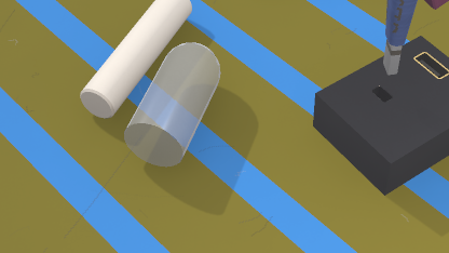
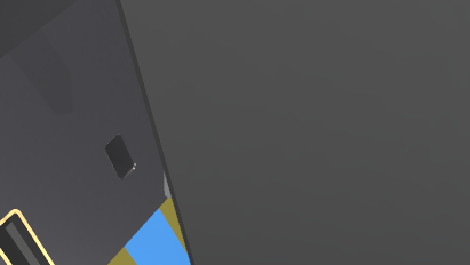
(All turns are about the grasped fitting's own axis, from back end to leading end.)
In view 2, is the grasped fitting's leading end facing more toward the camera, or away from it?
away

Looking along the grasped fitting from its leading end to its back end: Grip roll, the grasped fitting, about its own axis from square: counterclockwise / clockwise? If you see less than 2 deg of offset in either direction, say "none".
counterclockwise

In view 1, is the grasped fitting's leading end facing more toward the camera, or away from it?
away
